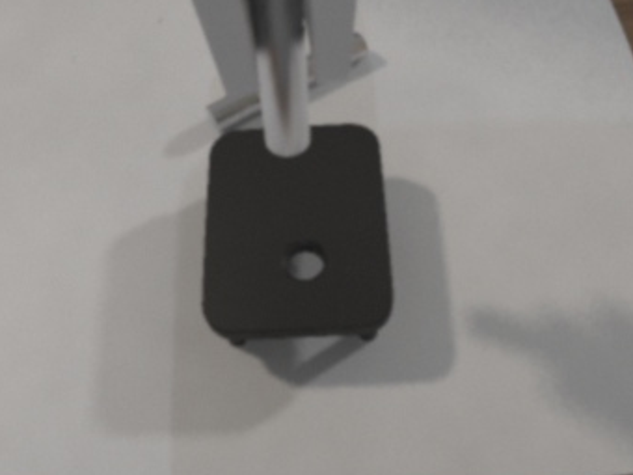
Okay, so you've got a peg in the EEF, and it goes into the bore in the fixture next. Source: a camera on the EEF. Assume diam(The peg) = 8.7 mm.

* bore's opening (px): (303, 260)
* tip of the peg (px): (287, 139)
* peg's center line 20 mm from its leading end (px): (281, 65)
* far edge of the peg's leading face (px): (285, 122)
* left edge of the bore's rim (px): (284, 262)
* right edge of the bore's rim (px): (323, 257)
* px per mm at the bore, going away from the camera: 3.9
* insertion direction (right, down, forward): [0.05, 0.37, 0.93]
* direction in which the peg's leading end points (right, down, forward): [0.03, 0.44, 0.90]
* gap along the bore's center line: 31.7 mm
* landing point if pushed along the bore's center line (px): (299, 218)
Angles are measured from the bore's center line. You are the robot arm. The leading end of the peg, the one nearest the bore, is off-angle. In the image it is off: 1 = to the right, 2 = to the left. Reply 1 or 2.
2
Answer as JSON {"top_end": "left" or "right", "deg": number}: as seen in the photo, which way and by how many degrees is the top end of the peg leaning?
{"top_end": "right", "deg": 2.0}
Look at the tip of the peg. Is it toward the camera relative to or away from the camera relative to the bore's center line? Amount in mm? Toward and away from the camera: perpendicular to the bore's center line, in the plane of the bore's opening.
11.2 mm away
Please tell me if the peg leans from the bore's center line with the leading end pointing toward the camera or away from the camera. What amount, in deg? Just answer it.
3.9° toward
